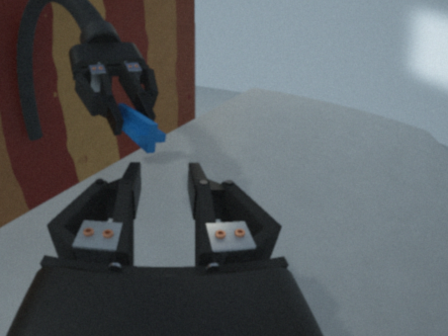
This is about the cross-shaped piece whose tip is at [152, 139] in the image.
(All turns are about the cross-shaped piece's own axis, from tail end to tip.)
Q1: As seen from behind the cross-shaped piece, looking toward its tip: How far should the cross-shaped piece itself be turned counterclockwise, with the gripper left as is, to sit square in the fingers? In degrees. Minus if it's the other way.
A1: -7
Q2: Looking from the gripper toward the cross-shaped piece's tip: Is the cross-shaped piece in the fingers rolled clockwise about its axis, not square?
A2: no
